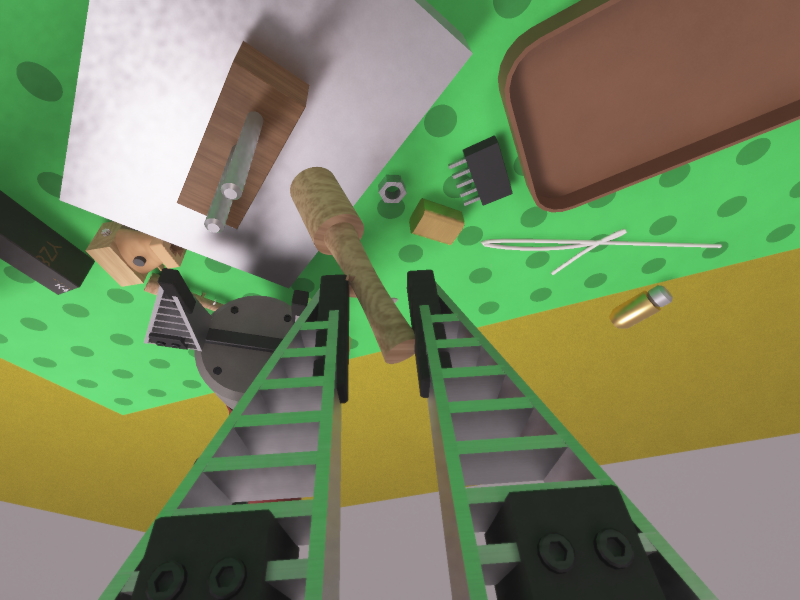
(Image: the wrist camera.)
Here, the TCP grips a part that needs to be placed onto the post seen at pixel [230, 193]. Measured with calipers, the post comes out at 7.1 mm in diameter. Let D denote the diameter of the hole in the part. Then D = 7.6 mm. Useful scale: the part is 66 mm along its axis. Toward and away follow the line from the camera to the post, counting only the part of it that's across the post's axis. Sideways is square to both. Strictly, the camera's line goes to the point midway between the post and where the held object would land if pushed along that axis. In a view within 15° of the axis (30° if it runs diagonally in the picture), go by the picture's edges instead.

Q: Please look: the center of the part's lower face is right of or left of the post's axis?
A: right
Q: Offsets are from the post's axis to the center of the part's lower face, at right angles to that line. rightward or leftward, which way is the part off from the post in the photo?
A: rightward
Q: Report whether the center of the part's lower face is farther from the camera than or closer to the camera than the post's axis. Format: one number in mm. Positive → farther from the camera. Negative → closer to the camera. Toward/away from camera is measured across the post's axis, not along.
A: -19.0
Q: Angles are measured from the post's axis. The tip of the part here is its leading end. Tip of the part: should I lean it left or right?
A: Right.
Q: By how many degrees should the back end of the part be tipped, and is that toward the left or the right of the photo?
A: 22°, toward the left.
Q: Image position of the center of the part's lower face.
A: x=313, y=187
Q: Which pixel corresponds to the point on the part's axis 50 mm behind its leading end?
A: x=375, y=301
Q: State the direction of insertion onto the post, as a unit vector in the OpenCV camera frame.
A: [-0.06, -0.76, 0.64]
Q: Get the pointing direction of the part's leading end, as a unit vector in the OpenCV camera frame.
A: [-0.42, -0.74, 0.53]
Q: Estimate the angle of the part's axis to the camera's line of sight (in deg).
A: 40°
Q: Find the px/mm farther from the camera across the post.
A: 2.3
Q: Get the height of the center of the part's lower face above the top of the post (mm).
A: 9.6 mm
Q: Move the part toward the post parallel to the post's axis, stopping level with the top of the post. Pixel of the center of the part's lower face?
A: x=315, y=171
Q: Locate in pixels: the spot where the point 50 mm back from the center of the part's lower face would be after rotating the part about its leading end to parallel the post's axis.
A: x=300, y=306
